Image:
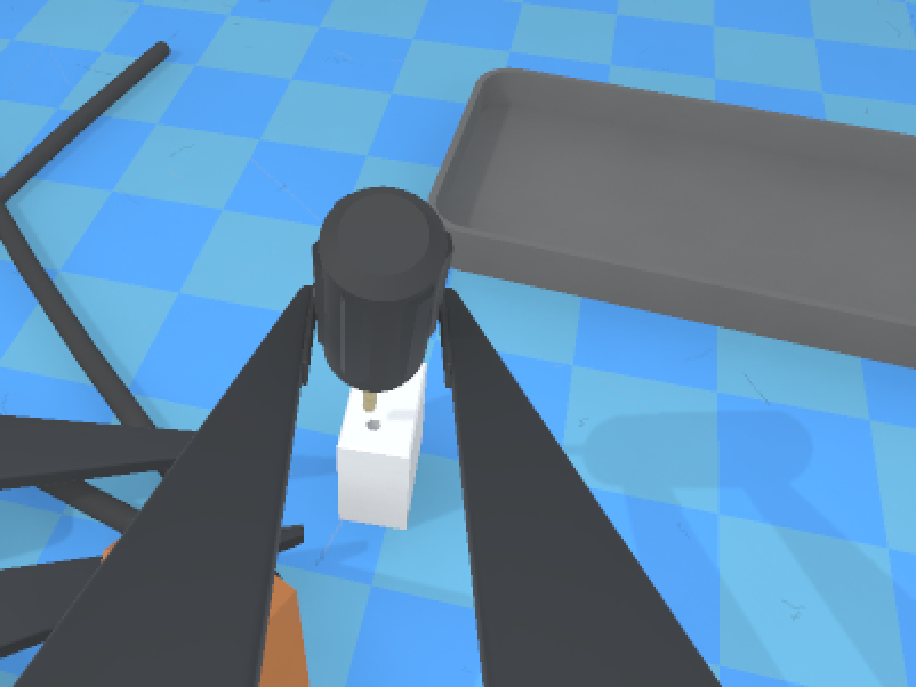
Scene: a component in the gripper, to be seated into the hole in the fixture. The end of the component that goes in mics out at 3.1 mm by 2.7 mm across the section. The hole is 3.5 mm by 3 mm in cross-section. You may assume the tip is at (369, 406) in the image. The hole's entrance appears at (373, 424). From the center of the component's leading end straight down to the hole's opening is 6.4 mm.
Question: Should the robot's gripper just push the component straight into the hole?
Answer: Not yet. Tilt the component's rear end 20.4 degrees farther from the camera, pivoting on its tip. Turn it 9.1 degrees clockwise, as seen from its rear end. Move the component 1 mm right. Then push it straight in.
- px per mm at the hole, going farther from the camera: 3.5
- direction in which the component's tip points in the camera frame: [-0.01, 0.45, 0.90]
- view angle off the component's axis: 17.6 degrees
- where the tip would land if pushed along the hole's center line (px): (369, 423)
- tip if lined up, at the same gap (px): (374, 407)
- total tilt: 20.5 degrees
